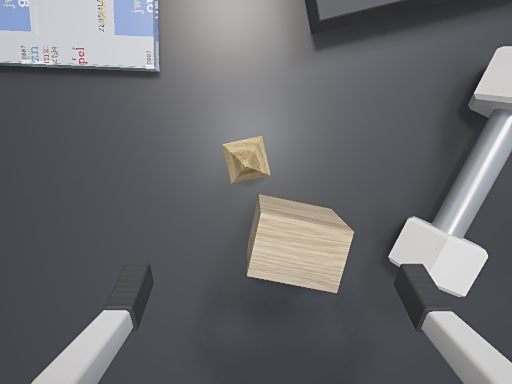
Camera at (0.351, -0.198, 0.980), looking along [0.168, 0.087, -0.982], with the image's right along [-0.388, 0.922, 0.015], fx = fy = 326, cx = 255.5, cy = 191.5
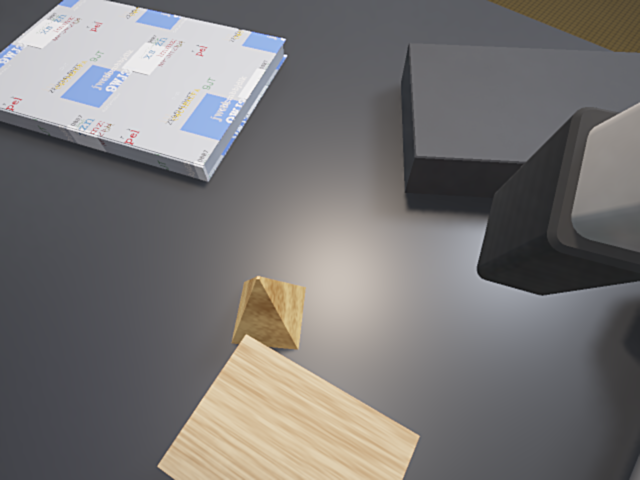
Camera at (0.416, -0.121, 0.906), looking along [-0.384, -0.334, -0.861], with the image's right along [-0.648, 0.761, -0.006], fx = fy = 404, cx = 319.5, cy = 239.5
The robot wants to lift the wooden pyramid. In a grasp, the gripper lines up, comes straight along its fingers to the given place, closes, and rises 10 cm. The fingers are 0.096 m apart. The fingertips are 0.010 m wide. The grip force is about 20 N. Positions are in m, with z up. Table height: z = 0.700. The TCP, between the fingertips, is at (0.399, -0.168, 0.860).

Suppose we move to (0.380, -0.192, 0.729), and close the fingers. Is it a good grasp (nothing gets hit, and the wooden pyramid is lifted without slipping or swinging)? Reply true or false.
true

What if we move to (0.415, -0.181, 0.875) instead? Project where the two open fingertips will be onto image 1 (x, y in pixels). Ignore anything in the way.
(88, 315) and (359, 316)

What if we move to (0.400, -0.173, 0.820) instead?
(165, 236) and (352, 238)
